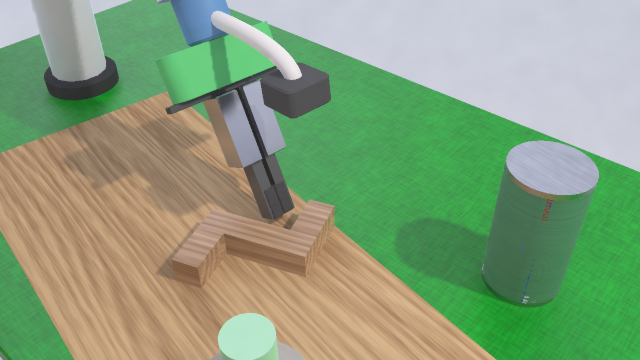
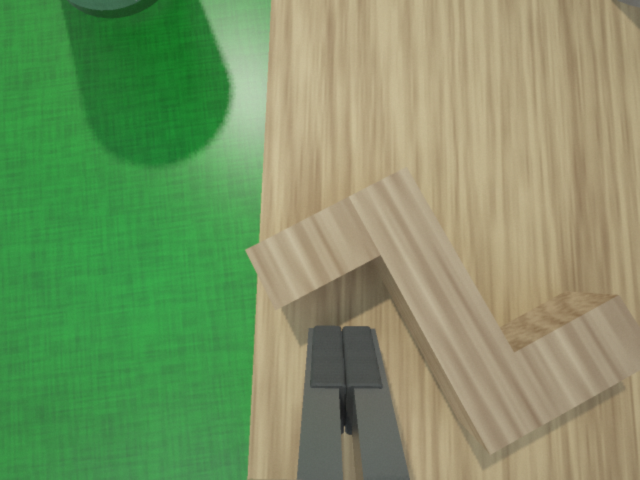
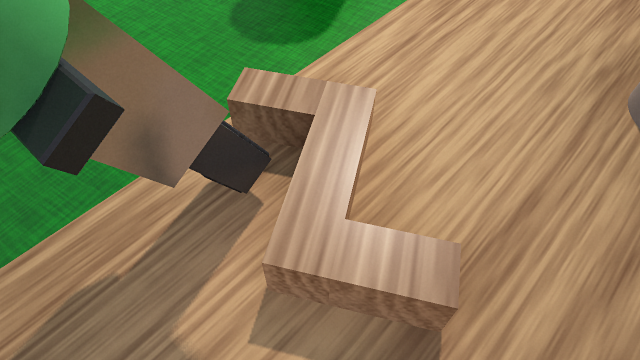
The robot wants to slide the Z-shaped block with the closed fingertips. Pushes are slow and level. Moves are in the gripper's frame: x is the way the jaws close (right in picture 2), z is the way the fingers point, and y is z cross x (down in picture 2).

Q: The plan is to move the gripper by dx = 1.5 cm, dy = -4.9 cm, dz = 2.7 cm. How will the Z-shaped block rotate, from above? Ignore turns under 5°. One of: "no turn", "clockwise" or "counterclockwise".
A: clockwise
